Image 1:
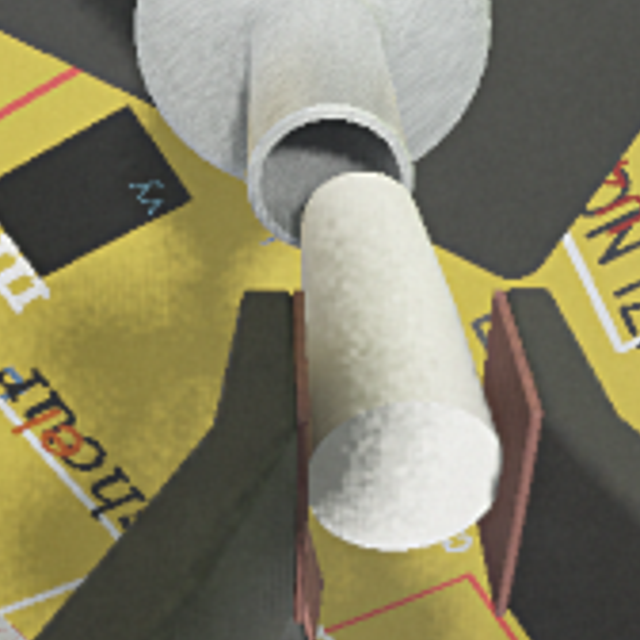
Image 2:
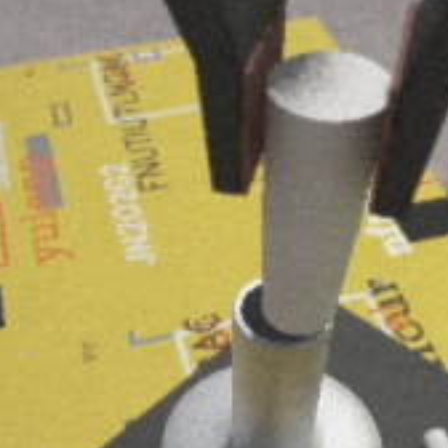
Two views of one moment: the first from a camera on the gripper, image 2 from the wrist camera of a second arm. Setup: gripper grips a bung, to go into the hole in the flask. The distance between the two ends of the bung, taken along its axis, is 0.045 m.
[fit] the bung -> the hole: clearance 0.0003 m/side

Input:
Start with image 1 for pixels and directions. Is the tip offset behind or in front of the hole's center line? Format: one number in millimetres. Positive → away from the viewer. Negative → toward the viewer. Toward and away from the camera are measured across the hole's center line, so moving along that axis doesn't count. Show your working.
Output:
Image 1: tip at [359, 223], hole at [330, 183]
Image 2: tip at [298, 307], hole at [283, 309]
Let g be the gap along the axis, d the offset away from image 1's camera, and s the offset to the right in image 1
s ≈ 2.9 mm
In image 1 it looks 5.1 mm out along the axis: 0.47 g + 0.88 d - 0.02 s = 5.1
In image 2 it looks 0.5 mm out along the axis: 0.69 g - 0.72 d = 0.5
Solving: g = 4.4 mm, d = 3.5 mm
So: 3.5
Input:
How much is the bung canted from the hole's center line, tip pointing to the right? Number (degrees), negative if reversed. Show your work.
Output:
Tip at [359, 223]
30 mm back along its center line: [387, 377]
If it were straight, that would be at [381, 376]
The difference has a component of 5.8 px to the right
At about 10.21 px/mm, that's 5.8 / 10.21 = 0.6 mm
Its rear end leans asin(0.6 / 30) = 1° that way, so its tip points to the left
So: -1
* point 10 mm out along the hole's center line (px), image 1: [335, 224]
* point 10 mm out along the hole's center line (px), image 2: [286, 272]
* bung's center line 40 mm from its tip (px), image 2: [325, 116]
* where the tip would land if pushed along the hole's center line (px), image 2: [296, 323]
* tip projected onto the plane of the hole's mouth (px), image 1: [357, 205]
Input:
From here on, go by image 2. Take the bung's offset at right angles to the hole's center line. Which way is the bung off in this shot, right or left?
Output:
It's off to the right.
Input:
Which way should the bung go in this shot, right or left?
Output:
It should go left.
